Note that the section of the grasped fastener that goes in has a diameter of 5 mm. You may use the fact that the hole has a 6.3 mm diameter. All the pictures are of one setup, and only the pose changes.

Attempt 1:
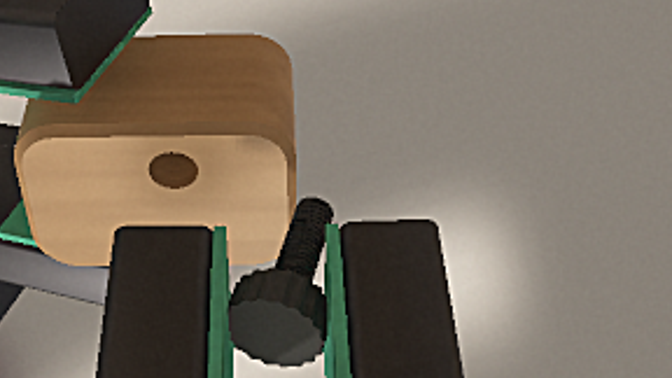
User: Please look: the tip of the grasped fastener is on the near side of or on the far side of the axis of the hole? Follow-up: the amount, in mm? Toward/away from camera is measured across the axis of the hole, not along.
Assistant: Far side, 4.4 mm

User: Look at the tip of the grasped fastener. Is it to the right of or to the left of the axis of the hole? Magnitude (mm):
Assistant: Right, 18.0 mm

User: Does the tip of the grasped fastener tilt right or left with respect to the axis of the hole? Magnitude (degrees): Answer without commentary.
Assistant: Right, 15.8°

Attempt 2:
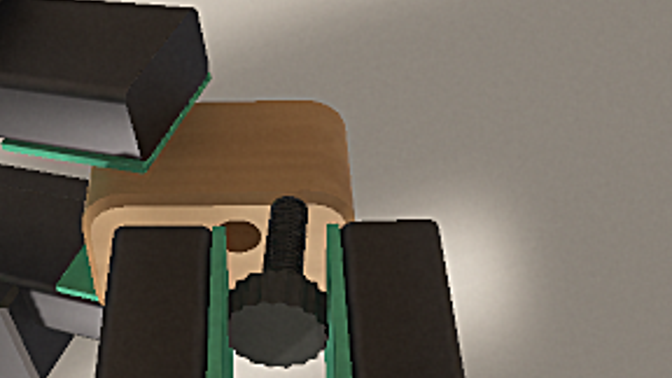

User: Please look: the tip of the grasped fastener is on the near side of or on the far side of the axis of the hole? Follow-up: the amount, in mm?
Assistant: Near side, 5.4 mm

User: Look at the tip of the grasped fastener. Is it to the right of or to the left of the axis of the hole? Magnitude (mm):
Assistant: Right, 6.7 mm

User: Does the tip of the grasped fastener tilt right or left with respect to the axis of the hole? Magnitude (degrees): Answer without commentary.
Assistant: Right, 5.9°

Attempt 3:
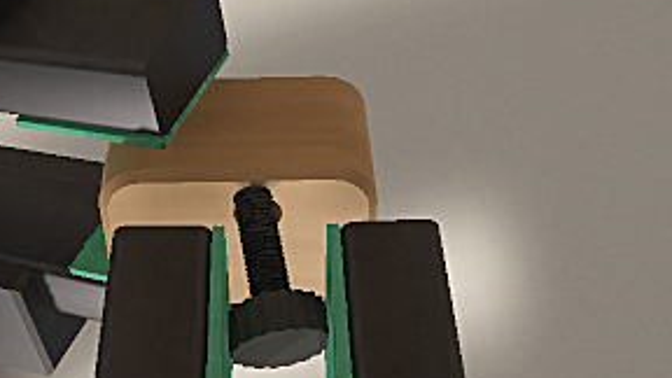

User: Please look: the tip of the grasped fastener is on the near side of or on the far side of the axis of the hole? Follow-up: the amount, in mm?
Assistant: Near side, 4.9 mm

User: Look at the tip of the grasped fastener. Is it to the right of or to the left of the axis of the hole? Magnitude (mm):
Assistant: Left, 0.7 mm

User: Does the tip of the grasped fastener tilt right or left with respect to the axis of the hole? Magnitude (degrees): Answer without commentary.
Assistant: Left, 9.4°
